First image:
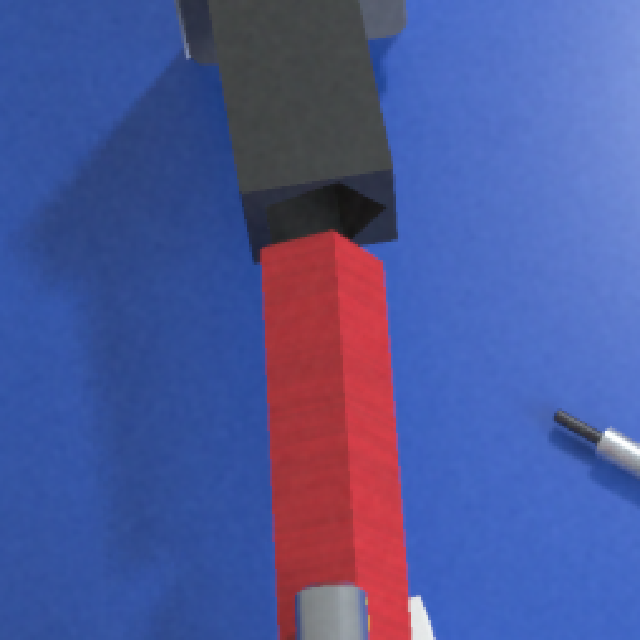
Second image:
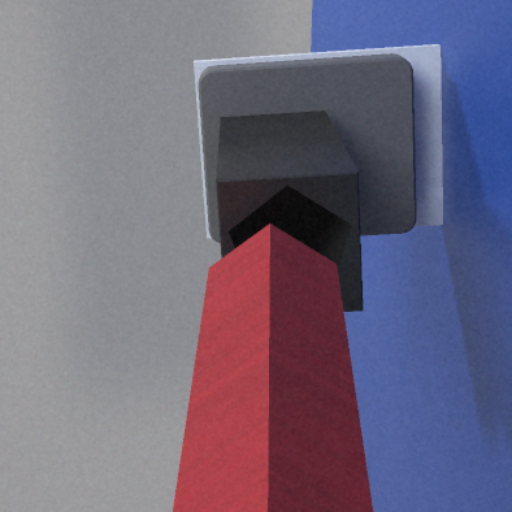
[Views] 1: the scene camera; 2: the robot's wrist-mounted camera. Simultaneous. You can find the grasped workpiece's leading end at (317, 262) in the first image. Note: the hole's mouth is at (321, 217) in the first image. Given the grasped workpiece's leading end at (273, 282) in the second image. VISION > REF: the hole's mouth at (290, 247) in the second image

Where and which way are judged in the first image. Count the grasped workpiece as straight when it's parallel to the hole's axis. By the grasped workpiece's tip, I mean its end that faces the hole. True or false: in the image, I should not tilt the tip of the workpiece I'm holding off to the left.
False
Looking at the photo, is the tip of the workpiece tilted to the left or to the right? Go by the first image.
To the right.
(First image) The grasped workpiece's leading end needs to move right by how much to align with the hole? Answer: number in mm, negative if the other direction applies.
3.0
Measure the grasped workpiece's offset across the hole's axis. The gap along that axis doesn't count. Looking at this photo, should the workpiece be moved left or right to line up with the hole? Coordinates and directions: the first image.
It should be moved right.
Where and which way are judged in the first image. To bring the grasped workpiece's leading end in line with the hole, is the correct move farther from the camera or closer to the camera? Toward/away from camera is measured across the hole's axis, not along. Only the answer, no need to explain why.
Farther
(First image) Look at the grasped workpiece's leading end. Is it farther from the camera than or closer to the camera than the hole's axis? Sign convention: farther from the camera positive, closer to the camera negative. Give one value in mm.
-5.1
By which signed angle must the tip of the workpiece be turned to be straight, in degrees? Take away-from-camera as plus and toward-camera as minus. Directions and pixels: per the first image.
-3°
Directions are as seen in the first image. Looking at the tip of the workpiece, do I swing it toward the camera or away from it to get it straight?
Toward
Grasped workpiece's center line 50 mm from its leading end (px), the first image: (328, 453)
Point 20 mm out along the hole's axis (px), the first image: (335, 290)
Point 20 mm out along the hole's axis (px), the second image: (296, 277)
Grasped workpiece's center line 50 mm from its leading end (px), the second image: (273, 413)
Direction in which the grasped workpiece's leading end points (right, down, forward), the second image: [0.08, -0.32, 0.94]
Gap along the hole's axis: 14.5 mm
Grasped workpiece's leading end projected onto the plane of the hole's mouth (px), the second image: (270, 260)
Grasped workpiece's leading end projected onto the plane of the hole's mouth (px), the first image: (307, 209)
